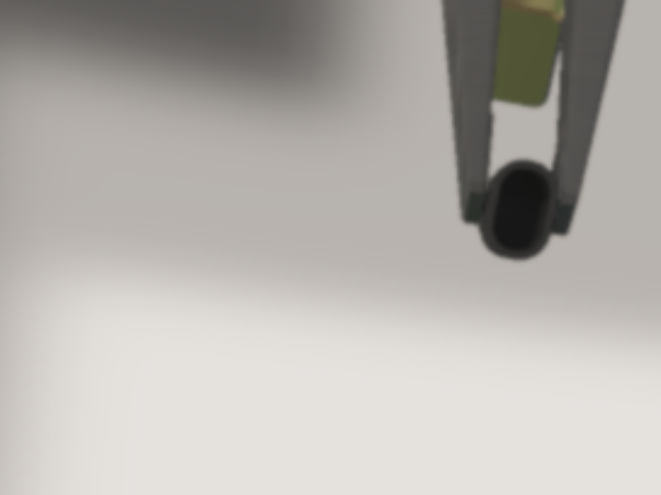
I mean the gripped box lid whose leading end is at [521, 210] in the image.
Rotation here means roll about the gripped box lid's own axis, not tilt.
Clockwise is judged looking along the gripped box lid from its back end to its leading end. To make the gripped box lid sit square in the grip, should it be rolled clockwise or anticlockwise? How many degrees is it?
clockwise, 4°

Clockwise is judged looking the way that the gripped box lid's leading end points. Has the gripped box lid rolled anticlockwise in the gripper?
yes
